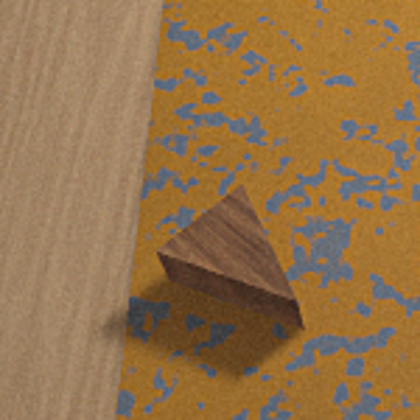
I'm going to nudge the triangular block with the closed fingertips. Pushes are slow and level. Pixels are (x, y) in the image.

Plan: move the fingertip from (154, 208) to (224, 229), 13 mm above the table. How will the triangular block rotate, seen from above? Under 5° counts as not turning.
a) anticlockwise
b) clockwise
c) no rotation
b
